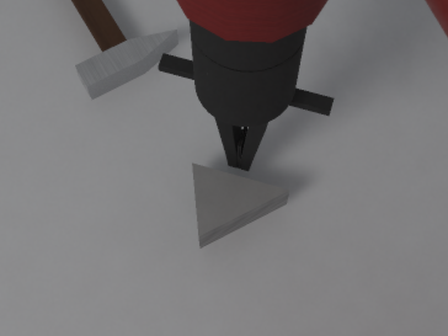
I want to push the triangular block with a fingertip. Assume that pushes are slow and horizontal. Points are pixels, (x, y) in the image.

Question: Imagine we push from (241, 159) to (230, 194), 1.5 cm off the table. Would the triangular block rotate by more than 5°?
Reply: No
